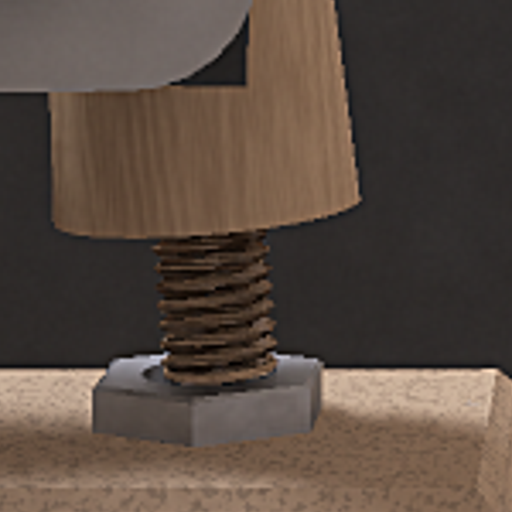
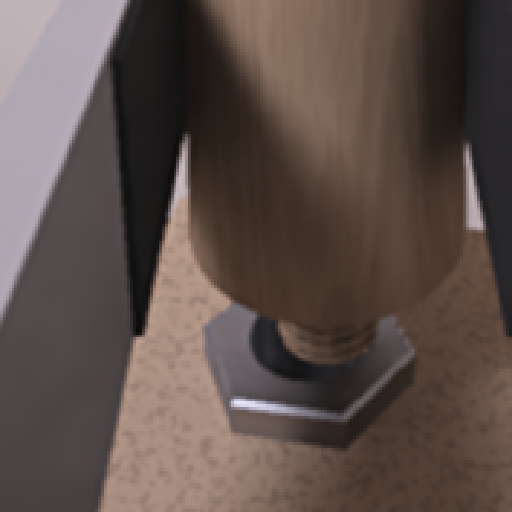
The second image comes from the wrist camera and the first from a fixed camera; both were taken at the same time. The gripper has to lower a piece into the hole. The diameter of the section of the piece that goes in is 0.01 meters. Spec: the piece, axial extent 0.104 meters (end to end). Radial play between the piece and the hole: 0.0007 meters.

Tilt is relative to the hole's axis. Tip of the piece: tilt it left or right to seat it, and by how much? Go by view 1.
Left by 3.5°

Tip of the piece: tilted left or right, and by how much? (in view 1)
Right by 3.5°

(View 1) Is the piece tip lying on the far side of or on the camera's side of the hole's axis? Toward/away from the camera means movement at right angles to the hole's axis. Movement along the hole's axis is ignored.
Camera's side

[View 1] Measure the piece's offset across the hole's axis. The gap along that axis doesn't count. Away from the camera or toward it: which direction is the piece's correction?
Away from the camera.
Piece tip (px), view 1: (220, 371)
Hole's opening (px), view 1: (209, 371)
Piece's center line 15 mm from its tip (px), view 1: (206, 196)
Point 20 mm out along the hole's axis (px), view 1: (204, 138)
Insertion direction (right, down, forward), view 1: [0.00, 0.99, 0.12]
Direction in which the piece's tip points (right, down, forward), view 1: [0.07, 0.99, 0.12]
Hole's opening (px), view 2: (307, 336)
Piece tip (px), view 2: (329, 326)
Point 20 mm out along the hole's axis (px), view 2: (304, 167)
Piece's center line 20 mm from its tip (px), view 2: (326, 166)
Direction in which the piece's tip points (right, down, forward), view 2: [0.01, 0.87, 0.50]
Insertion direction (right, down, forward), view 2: [0.01, 0.90, 0.44]
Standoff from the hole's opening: 0.4 mm
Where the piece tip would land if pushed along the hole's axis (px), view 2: (329, 329)
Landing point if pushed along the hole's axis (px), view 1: (220, 376)

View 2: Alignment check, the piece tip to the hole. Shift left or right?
Left
